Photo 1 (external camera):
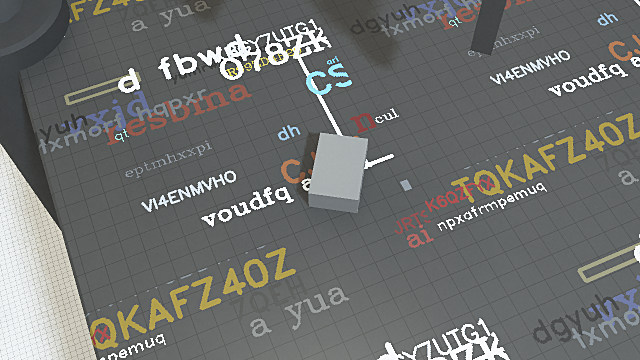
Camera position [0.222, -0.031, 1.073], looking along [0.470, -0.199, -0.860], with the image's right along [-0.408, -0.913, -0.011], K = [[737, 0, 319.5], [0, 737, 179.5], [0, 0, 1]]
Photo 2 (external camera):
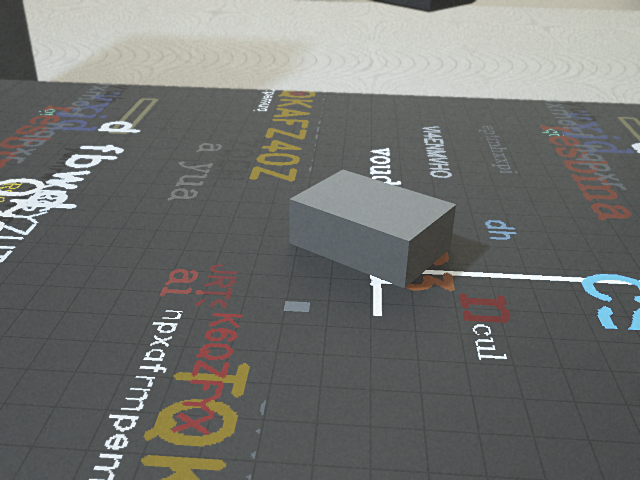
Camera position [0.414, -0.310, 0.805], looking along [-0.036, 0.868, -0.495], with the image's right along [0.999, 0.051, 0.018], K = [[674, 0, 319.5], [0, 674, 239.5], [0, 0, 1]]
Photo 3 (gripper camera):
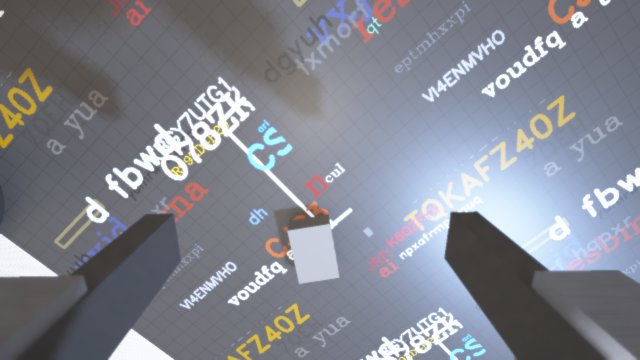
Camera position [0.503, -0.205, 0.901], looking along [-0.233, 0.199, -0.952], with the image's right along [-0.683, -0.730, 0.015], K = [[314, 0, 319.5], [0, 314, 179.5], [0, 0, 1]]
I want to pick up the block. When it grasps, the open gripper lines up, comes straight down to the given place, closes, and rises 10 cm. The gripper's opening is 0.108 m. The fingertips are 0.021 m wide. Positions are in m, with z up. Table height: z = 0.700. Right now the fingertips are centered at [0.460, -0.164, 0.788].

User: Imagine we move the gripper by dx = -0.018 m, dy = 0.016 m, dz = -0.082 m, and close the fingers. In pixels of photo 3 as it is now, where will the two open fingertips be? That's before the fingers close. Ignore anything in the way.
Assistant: [234, 210] and [395, 209]

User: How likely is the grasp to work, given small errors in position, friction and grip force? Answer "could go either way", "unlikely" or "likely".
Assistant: could go either way

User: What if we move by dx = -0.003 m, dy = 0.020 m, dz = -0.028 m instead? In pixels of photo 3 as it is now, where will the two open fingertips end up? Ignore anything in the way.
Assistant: [180, 238] and [396, 236]

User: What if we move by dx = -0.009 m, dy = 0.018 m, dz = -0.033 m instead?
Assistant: [195, 240] and [403, 238]

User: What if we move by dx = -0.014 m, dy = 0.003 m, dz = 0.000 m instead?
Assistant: [198, 263] and [459, 261]
